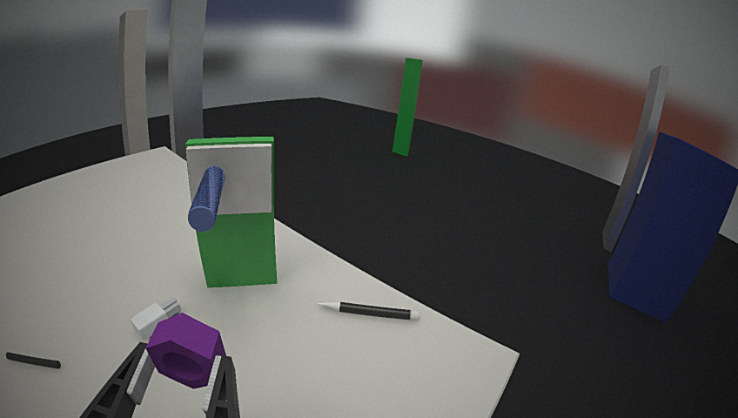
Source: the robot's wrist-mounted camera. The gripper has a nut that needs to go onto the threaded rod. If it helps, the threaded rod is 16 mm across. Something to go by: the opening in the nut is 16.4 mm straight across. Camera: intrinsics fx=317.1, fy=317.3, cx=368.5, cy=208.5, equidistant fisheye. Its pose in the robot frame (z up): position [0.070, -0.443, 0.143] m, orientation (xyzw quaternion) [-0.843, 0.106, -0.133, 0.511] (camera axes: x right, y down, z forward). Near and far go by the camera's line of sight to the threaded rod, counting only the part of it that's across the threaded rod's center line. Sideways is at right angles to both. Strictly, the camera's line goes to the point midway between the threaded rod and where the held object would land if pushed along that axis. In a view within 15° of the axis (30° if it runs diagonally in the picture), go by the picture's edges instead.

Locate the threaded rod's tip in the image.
(201, 219)

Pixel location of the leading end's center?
(192, 339)

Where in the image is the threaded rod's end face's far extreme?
(198, 230)

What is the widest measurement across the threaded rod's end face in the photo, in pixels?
26

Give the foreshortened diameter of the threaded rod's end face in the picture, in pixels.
23

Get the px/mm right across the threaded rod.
1.8

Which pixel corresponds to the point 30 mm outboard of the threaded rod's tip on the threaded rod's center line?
(192, 252)

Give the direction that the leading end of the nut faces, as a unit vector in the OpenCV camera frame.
[-0.12, -0.44, 0.89]

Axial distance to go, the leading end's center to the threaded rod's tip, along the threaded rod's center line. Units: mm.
70 mm

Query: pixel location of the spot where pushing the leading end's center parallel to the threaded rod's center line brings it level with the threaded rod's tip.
(207, 241)

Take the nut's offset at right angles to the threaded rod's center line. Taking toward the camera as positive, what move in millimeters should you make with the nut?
12 mm

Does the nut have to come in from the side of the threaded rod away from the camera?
Yes

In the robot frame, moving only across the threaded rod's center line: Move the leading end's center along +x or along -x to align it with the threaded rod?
-x

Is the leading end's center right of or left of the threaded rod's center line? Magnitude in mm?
6 mm right

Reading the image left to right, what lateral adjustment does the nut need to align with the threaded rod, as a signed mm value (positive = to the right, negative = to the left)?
-6 mm

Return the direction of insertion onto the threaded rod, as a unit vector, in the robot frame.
[0.00, 1.00, 0.00]

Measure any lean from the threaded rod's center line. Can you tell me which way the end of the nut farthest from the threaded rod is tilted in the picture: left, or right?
Left

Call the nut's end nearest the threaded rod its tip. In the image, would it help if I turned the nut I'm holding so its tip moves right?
No

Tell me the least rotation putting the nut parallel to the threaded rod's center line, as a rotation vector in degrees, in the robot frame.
[1, 0, 12]
